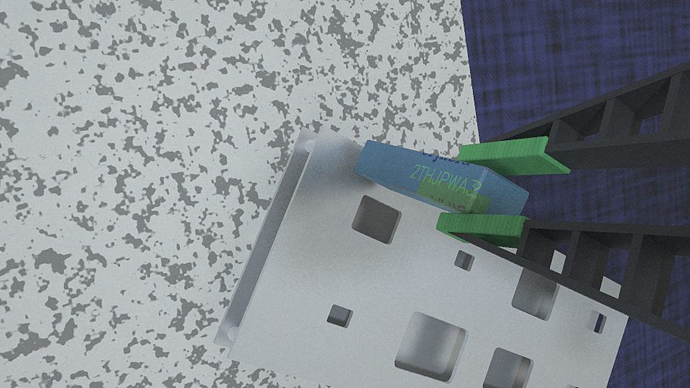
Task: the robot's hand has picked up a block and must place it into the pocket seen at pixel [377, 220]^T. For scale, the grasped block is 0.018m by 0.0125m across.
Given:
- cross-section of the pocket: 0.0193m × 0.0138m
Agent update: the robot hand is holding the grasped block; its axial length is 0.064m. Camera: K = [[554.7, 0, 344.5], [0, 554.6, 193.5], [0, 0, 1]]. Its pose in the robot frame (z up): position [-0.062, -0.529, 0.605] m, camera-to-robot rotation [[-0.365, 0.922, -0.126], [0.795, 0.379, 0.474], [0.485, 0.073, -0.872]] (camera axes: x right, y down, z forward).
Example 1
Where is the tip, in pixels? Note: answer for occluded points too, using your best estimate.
(378, 164)
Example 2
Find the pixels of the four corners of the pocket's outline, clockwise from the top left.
(363, 193), (402, 212), (390, 246), (350, 228)
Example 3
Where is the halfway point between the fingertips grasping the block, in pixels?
(462, 193)
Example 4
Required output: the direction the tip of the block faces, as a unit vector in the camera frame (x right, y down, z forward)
[-0.44, -0.20, 0.88]
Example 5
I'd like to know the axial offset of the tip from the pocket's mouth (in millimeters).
6
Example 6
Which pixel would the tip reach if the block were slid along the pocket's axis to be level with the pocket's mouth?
(370, 164)
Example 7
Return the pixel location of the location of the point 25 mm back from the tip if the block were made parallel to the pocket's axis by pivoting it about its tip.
(420, 166)
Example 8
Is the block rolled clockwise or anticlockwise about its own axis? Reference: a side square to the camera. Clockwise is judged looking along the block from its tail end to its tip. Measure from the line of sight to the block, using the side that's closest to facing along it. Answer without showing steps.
Clockwise
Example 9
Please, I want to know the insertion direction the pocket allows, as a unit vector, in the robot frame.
[0.00, 0.00, -1.00]
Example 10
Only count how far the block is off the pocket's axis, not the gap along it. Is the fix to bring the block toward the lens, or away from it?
Away from the lens, 6 mm.
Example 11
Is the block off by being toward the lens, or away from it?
Toward the lens, 6 mm.
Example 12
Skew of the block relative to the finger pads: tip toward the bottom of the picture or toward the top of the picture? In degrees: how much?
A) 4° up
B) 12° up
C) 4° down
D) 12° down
B
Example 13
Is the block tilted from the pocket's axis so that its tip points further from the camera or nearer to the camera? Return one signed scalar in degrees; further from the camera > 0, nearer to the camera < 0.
2
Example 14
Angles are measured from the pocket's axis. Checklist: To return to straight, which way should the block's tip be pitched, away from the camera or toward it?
The tip should be pitched 2° toward the camera.
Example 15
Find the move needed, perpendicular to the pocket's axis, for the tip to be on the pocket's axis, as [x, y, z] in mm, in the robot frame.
[17.7, 11.7, 0.0]
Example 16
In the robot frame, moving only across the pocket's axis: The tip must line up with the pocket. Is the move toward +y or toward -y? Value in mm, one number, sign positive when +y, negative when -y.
12
